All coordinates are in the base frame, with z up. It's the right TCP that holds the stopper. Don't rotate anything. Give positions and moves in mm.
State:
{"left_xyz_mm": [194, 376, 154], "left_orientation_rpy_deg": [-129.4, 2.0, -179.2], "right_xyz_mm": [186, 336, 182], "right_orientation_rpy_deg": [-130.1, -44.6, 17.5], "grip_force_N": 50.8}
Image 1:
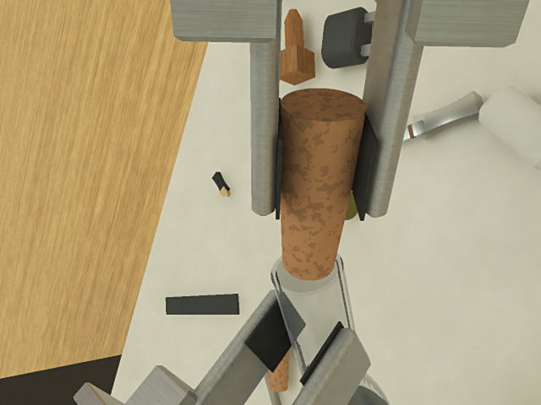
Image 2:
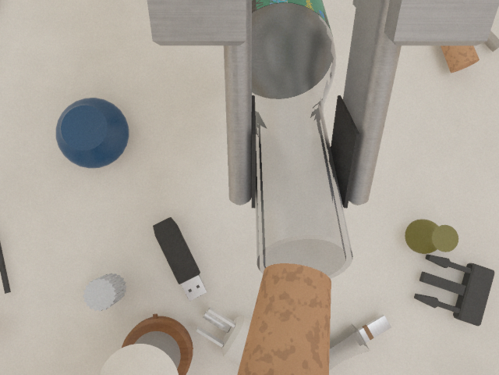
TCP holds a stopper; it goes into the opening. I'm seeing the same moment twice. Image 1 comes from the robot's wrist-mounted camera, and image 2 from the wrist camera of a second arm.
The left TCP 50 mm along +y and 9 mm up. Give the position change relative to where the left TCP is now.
[0, 50, 9]
